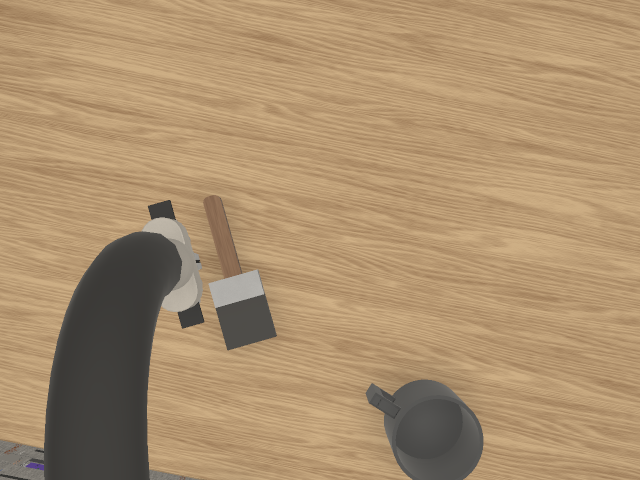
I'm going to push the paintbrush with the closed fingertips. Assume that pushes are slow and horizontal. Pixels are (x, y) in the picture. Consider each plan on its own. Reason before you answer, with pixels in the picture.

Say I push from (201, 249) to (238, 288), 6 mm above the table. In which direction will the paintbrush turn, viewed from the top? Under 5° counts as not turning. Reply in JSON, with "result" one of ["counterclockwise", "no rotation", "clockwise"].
Center of mass: (235, 283)
Looking along the push, its line passes 2 mm right of the center of mass.
That leaves almost no lever to turn it.
Answer: {"result": "no rotation"}

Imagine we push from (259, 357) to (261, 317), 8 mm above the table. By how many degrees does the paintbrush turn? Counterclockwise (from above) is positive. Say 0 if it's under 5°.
Center of mass: (235, 283)
Looking along the push, its line passes 29 mm right of the center of mass.
Pushing on the right turns it counterclockwise.
Answer: 8
